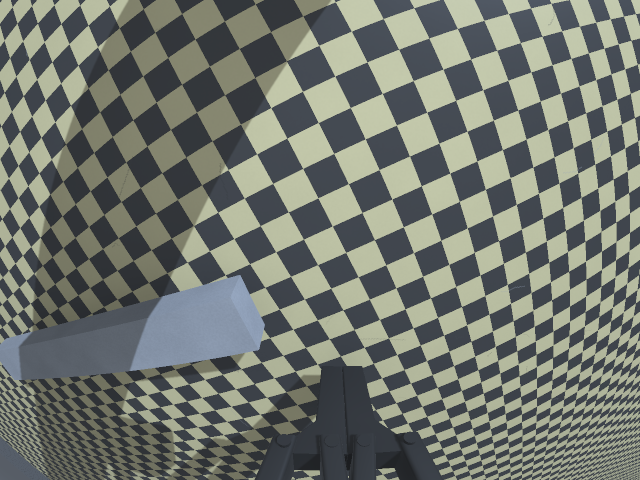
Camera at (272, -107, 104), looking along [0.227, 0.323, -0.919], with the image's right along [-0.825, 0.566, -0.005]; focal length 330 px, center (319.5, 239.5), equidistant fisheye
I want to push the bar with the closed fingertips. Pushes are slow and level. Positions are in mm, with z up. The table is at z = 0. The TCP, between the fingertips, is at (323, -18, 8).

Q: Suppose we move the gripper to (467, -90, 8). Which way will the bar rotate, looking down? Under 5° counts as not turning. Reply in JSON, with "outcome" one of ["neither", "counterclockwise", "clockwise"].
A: {"outcome": "neither"}

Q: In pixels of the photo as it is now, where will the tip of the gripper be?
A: (58, 372)
